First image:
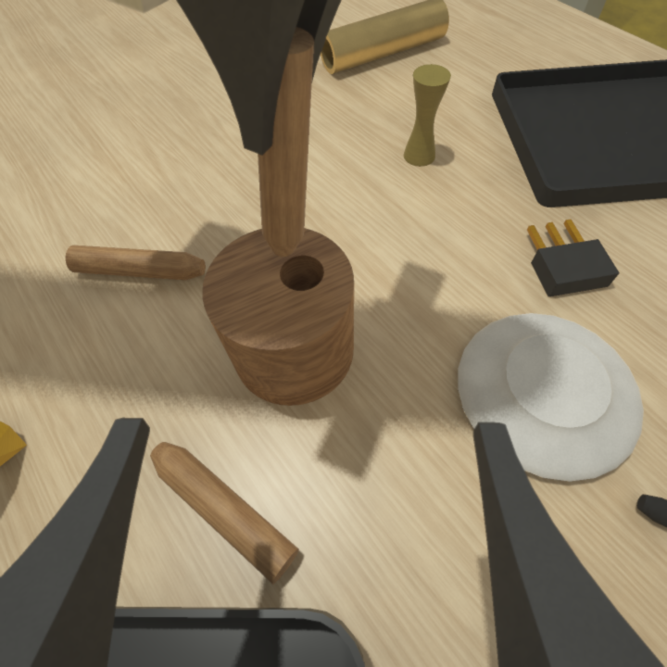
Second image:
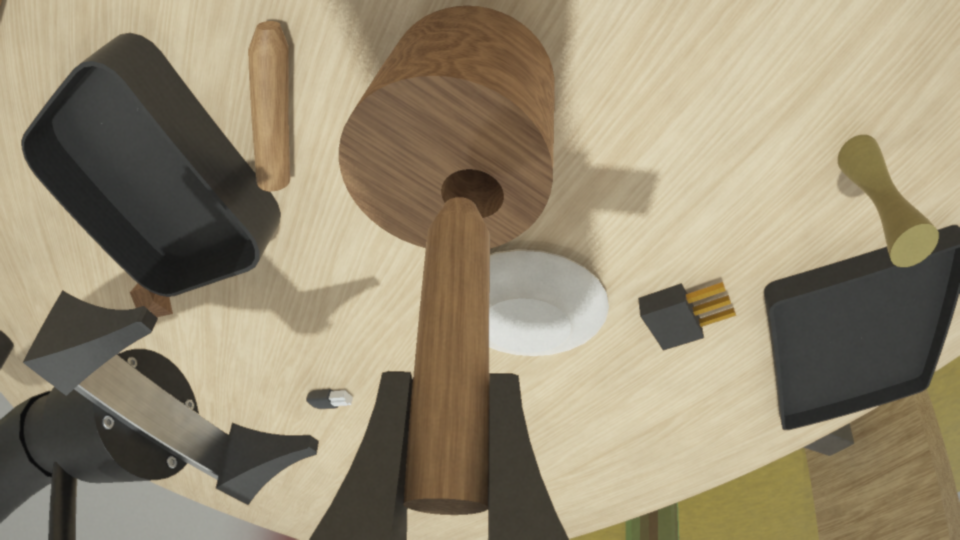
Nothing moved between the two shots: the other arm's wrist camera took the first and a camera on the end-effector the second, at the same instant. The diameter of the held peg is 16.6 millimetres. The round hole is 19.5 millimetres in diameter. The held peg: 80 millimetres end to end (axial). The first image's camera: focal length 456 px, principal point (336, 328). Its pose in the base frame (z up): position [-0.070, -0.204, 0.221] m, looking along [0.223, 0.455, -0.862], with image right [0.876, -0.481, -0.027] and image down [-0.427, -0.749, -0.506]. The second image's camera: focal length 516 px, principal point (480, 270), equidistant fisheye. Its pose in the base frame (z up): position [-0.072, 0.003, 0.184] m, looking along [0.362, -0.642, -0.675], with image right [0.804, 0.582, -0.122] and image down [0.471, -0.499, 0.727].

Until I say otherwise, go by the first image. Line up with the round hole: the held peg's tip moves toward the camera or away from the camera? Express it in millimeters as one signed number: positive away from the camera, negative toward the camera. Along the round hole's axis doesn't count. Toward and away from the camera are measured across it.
-3

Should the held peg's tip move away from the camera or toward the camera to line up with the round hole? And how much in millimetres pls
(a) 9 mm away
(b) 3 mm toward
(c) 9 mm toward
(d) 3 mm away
b

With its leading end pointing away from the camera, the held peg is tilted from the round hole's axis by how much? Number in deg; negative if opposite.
-2

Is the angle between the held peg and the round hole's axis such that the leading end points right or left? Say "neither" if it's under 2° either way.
left

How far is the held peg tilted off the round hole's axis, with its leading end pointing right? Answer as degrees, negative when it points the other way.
-8
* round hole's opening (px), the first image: (301, 272)
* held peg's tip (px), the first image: (283, 248)
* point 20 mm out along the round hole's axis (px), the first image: (297, 242)
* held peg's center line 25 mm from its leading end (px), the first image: (283, 200)
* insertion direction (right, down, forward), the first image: [0.03, 0.51, 0.86]
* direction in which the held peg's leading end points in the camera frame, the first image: [-0.10, 0.56, 0.83]
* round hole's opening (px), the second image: (472, 194)
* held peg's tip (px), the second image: (459, 209)
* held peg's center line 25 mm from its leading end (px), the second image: (456, 281)
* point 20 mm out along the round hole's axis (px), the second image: (462, 239)
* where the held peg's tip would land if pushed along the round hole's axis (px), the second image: (467, 177)
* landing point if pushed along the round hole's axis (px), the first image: (287, 270)

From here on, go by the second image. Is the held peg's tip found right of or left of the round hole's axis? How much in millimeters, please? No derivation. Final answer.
left, 3 mm

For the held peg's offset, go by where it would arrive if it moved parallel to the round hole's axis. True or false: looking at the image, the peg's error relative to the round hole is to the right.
False
